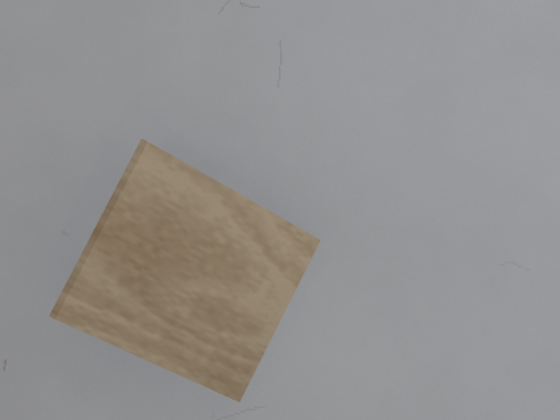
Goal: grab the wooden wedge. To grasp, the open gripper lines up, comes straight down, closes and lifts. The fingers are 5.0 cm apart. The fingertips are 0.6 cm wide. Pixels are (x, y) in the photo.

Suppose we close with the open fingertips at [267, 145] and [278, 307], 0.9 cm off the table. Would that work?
No.
